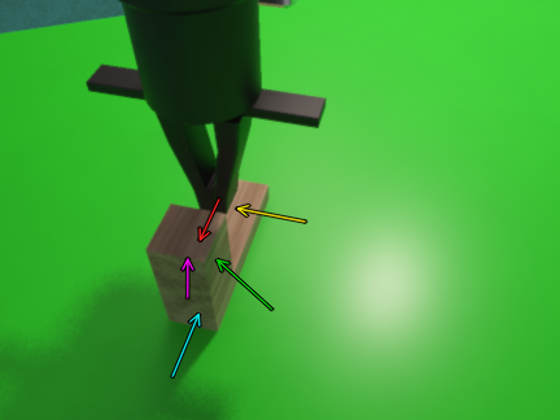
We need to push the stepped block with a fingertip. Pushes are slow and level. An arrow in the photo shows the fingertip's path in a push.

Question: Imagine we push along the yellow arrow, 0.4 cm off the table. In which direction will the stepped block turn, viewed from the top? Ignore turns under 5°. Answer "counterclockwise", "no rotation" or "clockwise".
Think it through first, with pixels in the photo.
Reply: The push goes from (305, 221) to (237, 208).
In the photo, it goes mostly left.
The center of mass is at (208, 255). Projected to the push's height, it's at (212, 275).
The push's line passes above the center of mass.
Pushing left, above the center of mass, turns it counterclockwise.
Answer: counterclockwise
